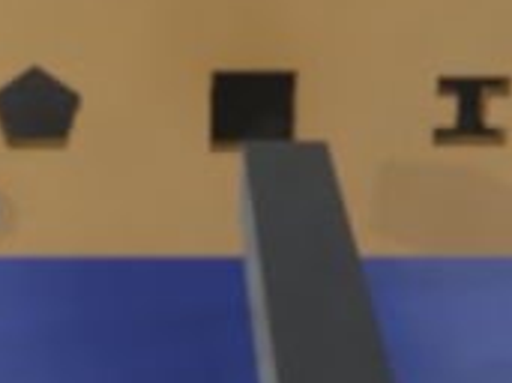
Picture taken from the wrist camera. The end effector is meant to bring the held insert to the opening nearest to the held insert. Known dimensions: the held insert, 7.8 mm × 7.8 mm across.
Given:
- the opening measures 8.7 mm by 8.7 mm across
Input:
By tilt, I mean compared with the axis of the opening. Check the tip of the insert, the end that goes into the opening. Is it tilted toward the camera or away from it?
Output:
Toward the camera
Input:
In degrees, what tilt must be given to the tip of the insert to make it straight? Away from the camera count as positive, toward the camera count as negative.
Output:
+2.2°
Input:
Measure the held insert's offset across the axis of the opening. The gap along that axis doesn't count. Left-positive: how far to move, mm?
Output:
1.1 mm
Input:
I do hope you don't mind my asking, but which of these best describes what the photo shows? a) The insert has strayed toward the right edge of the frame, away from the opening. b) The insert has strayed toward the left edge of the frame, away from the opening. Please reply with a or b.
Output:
a
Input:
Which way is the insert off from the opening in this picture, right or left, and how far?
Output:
Right, 1.1 mm
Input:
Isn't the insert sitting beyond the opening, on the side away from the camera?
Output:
Yes
